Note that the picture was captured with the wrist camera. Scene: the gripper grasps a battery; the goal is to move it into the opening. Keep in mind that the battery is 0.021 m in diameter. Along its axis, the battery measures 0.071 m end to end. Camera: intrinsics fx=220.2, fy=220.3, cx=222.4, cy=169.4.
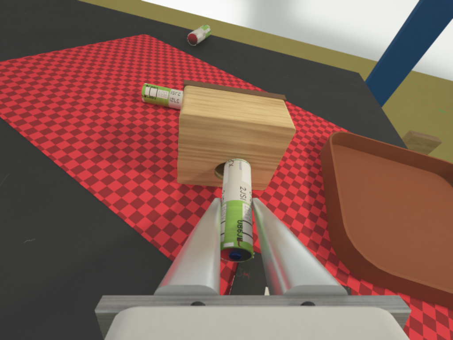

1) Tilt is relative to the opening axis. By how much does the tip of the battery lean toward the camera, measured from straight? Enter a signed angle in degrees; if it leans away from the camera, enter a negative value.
-2°
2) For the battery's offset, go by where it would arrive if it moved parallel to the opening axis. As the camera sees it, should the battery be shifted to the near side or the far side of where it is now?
the far side
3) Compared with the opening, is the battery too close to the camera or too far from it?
Too close
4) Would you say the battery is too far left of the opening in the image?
No
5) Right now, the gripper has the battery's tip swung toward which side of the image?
Right
